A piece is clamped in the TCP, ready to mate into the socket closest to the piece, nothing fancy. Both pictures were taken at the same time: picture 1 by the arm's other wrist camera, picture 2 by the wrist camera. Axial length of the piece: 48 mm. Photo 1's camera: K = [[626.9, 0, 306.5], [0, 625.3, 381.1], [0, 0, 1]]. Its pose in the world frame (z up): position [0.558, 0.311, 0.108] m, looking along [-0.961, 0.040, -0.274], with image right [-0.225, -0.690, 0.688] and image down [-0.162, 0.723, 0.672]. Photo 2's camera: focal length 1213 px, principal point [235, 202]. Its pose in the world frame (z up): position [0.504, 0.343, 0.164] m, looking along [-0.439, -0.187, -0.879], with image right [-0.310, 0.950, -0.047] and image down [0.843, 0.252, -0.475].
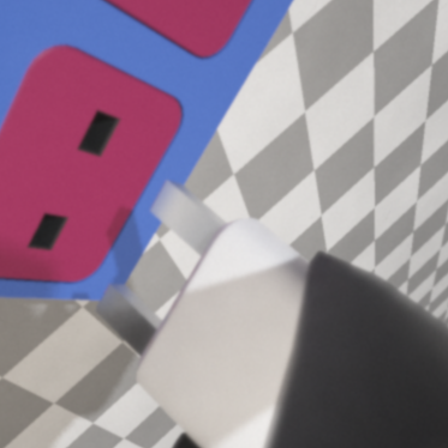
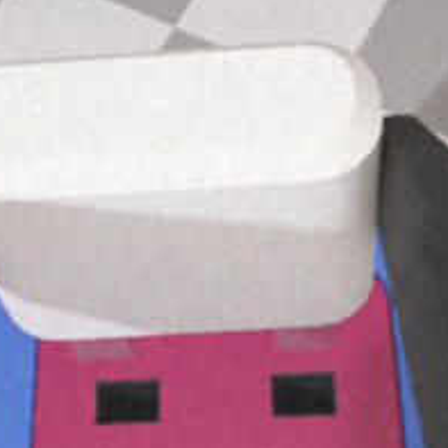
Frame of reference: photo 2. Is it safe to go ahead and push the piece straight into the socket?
Yes. It's lined up and straight, so guide it straight in.
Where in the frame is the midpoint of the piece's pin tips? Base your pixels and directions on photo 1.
[135, 247]
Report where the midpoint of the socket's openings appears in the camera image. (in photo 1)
[72, 184]
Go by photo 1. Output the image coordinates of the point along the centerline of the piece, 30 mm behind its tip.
[248, 352]
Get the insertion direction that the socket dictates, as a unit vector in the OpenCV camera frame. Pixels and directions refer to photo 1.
[-0.69, -0.67, 0.27]
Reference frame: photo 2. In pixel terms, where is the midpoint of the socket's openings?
[215, 397]
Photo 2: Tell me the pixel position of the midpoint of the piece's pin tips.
[205, 339]
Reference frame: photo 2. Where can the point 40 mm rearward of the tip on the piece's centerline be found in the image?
[157, 155]
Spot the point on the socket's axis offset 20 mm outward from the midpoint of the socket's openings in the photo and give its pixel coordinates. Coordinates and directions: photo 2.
[204, 337]
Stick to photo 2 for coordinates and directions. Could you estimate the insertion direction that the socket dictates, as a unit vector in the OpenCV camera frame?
[0.05, 0.48, 0.88]
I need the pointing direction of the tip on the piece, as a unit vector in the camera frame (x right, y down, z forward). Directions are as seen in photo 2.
[0.08, 0.48, 0.87]
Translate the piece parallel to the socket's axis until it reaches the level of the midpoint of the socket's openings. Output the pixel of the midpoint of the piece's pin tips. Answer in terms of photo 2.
[216, 396]
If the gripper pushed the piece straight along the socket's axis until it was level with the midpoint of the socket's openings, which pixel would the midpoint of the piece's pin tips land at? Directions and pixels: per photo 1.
[73, 185]
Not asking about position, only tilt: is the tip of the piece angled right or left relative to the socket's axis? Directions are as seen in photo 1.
left
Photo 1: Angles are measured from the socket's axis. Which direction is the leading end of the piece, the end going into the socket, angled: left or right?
left
